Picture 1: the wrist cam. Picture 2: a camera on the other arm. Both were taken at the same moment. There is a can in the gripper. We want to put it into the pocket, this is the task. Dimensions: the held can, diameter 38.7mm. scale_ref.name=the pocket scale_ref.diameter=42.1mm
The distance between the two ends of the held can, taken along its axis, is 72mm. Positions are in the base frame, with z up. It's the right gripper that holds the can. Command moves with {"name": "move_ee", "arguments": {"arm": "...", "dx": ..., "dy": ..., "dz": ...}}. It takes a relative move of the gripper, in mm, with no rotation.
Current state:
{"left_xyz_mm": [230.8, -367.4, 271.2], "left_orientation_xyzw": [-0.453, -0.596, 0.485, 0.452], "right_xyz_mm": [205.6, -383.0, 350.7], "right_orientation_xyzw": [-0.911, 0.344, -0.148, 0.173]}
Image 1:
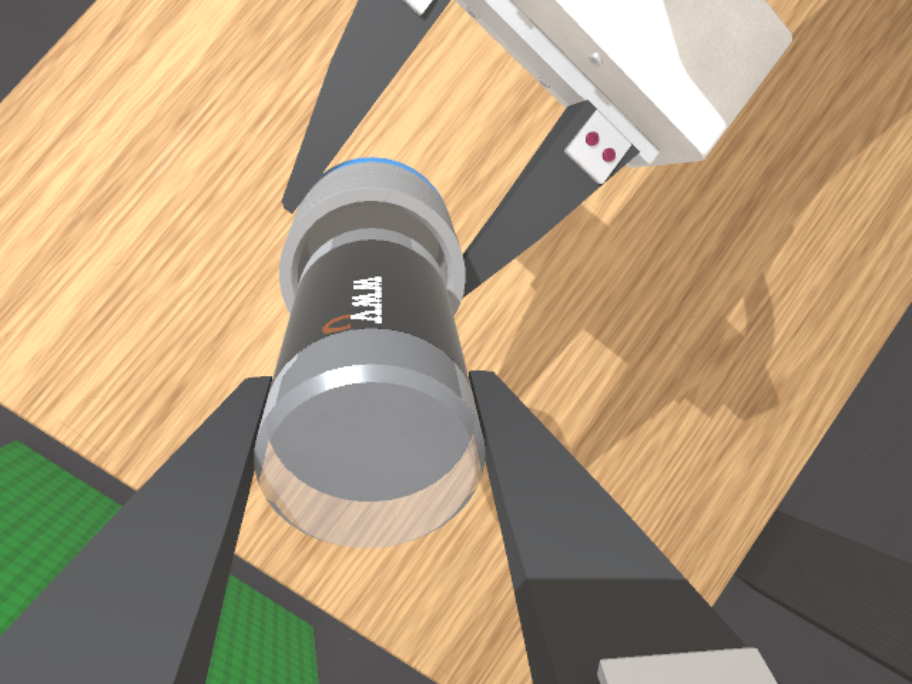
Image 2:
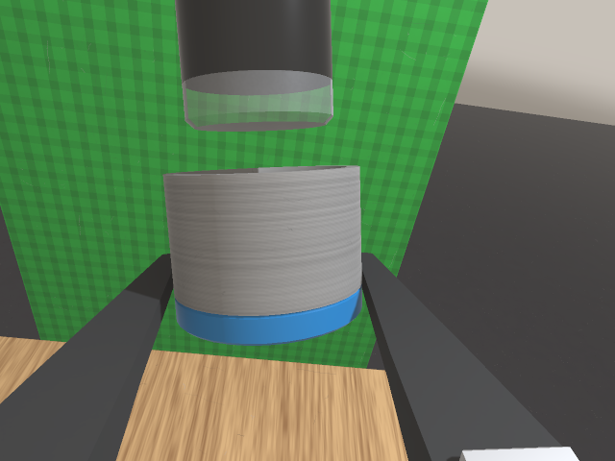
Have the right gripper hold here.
{"name": "move_ee", "arguments": {"arm": "right", "dx": 0.0, "dy": 0.0, "dz": 0.0}}
